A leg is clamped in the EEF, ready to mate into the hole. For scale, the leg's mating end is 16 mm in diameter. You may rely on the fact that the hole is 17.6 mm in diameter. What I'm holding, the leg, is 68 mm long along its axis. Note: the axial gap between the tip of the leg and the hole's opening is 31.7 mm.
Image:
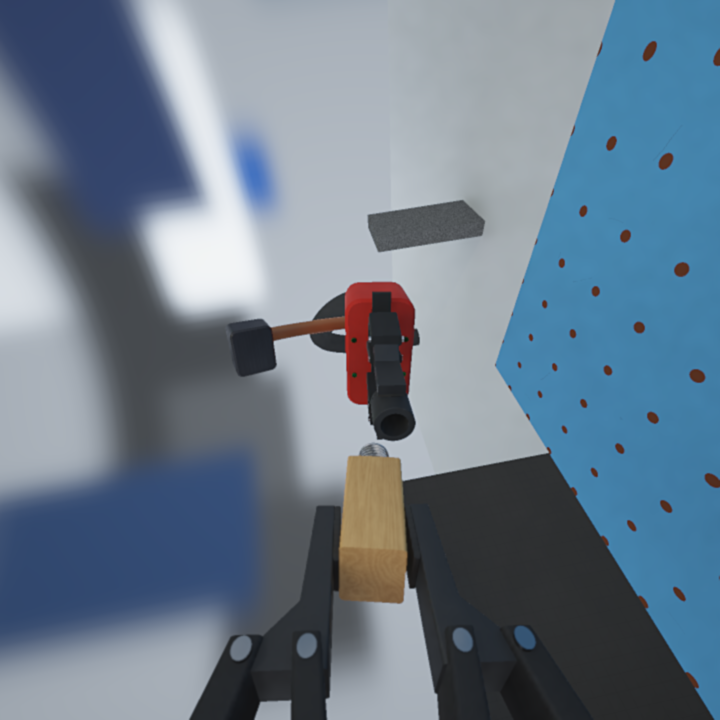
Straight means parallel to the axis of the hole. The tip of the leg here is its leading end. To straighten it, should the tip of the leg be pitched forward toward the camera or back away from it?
The tip should be pitched forward toward the camera.

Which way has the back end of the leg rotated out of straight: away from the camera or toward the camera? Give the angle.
Toward the camera, 14°

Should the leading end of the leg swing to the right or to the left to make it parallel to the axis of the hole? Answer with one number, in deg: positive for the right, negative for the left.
-3

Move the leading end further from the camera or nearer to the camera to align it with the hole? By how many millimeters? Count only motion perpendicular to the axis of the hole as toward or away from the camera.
Further, 9 mm

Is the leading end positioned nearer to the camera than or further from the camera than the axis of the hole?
Nearer
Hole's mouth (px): [394, 425]
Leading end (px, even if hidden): [373, 455]
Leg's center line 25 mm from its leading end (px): [373, 486]
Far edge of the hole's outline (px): [396, 436]
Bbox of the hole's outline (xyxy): [380, 413, 408, 436]
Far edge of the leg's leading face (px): [375, 468]
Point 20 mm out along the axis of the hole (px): [399, 448]
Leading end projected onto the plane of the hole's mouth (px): [369, 417]
